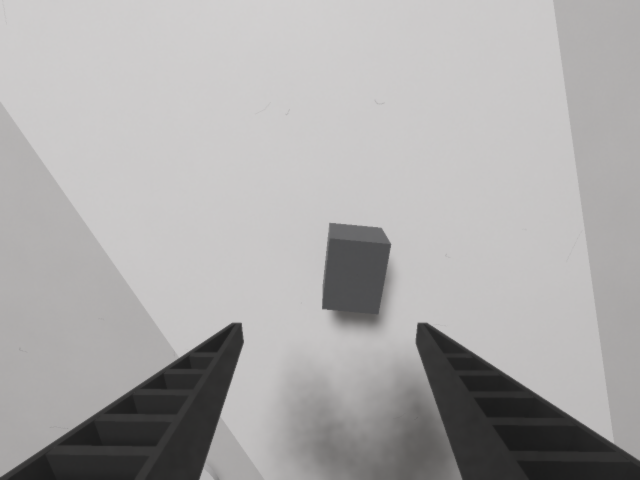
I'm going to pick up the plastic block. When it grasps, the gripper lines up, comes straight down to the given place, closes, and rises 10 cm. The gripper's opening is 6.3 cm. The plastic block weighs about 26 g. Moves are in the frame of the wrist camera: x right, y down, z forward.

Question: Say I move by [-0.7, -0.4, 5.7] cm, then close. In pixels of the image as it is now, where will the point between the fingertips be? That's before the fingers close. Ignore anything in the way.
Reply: [313, 292]

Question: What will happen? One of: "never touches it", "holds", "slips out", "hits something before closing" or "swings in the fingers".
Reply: hits something before closing

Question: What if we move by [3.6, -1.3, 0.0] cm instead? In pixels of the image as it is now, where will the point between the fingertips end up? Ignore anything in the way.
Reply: [428, 296]

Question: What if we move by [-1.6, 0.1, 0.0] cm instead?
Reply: [285, 334]

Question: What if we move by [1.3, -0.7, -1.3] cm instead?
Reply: [371, 322]

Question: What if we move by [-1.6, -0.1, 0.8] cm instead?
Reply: [286, 324]

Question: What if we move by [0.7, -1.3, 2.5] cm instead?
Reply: [343, 286]

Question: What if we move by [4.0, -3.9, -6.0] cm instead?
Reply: [589, 204]
